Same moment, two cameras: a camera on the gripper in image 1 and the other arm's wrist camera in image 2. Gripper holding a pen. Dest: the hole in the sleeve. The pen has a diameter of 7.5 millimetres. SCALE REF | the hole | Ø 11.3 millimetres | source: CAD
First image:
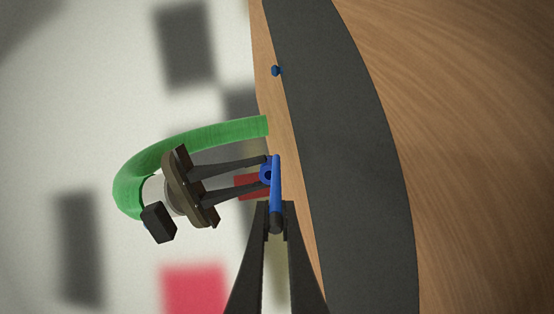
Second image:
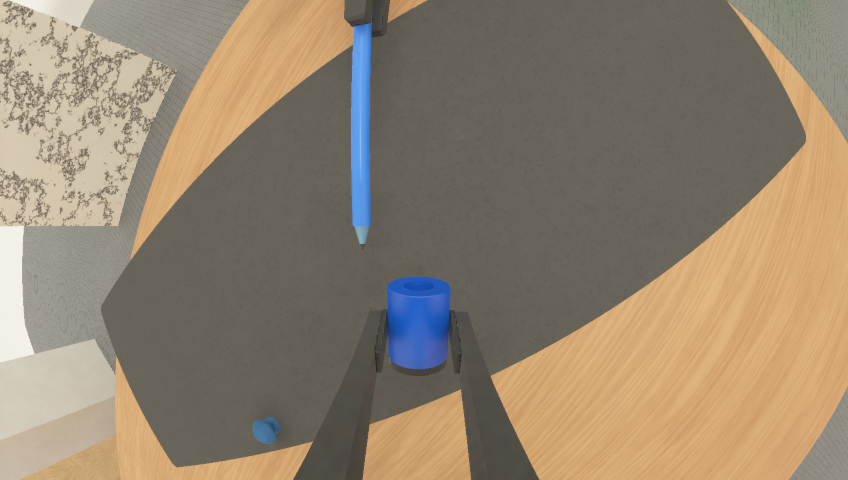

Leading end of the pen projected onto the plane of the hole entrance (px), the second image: (363, 272)
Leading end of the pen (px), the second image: (362, 249)
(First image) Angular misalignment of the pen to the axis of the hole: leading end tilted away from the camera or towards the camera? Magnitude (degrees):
Away, 1°
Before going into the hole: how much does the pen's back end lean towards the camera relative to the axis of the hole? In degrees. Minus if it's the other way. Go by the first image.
+1
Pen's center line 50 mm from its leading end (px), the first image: (276, 174)
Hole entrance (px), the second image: (418, 285)
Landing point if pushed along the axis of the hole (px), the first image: (276, 151)
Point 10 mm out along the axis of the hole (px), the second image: (419, 259)
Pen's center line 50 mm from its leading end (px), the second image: (360, 128)
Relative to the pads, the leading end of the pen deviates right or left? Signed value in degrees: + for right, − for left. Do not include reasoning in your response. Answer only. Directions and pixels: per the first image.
+1
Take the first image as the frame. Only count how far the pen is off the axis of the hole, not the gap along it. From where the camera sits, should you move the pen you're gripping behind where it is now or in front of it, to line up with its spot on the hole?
Behind
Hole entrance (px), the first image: (269, 175)
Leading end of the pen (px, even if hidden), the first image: (276, 154)
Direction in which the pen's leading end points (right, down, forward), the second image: [0.00, 0.98, 0.19]
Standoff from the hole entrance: 9.9 mm
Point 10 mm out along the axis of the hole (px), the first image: (269, 179)
